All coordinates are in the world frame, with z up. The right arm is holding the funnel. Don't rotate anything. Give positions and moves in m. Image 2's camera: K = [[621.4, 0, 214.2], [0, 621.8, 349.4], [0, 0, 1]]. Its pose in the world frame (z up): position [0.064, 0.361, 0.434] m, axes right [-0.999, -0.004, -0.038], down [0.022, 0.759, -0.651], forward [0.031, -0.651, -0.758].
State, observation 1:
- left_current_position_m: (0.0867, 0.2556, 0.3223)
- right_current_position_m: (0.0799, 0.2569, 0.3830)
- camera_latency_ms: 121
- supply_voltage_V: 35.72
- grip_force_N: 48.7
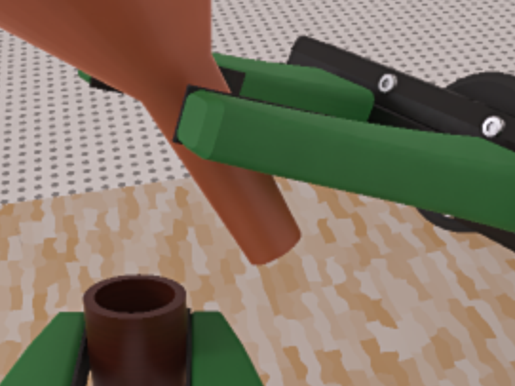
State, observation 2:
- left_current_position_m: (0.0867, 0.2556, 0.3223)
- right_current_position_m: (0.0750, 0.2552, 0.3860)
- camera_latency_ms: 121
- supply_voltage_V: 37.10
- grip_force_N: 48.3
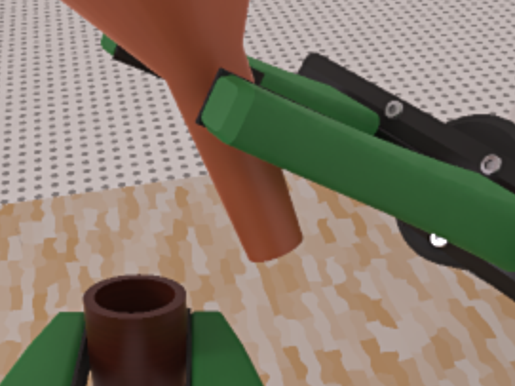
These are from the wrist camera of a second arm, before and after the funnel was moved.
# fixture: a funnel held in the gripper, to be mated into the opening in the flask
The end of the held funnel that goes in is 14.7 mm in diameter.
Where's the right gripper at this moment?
(0.0750, 0.2552, 0.3860)
